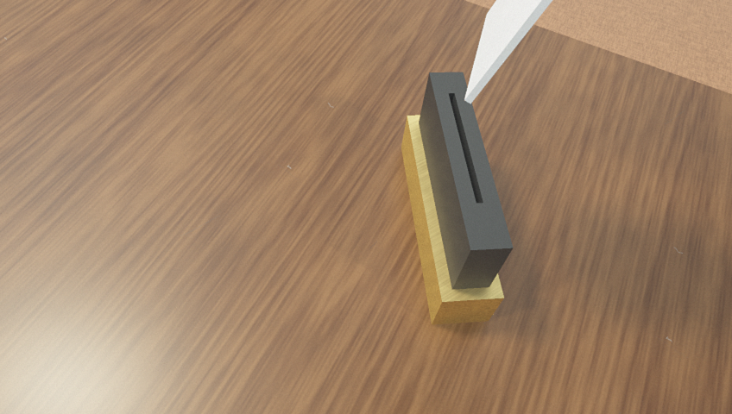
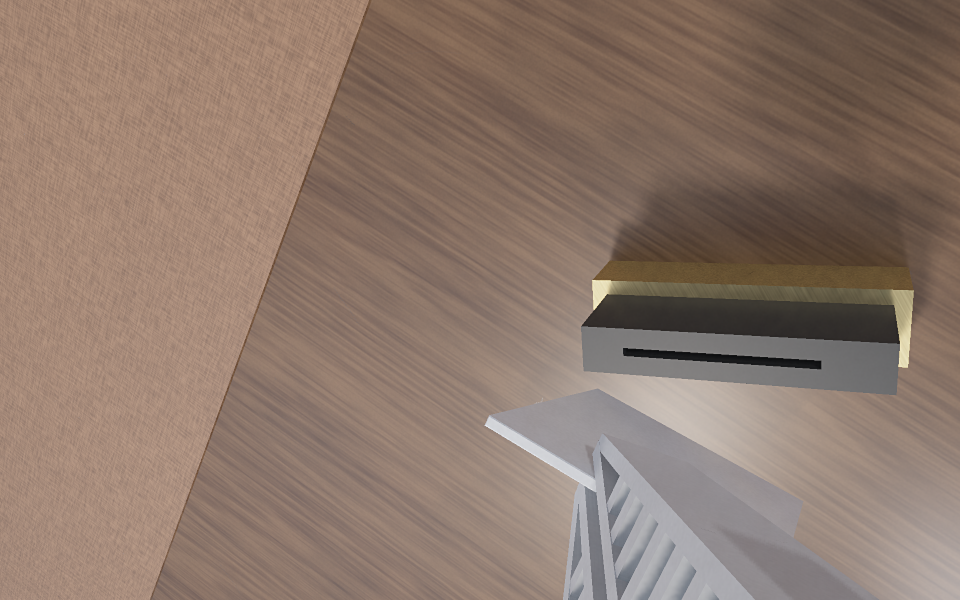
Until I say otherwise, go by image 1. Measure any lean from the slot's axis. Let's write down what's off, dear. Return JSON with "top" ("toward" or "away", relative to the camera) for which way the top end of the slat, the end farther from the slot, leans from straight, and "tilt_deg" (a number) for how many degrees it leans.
{"top": "away", "tilt_deg": 10}

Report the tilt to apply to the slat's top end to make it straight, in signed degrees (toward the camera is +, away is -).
+10°

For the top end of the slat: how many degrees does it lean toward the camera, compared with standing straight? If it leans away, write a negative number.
-10°

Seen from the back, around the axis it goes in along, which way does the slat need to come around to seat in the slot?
Counterclockwise

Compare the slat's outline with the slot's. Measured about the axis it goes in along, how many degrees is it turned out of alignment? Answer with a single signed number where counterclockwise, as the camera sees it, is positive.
-23 degrees

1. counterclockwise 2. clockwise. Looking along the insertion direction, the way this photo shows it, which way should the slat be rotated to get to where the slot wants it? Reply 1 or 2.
1

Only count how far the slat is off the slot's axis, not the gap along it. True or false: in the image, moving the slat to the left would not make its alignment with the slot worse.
False

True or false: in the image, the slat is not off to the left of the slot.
False

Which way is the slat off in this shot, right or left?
It's off to the left.

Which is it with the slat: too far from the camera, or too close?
Too close to the camera, 2.0 mm.

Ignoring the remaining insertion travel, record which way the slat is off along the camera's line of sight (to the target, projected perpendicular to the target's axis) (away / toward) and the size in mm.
Toward, 2.0 mm

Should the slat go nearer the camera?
No

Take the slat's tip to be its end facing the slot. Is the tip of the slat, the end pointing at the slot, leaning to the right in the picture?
No
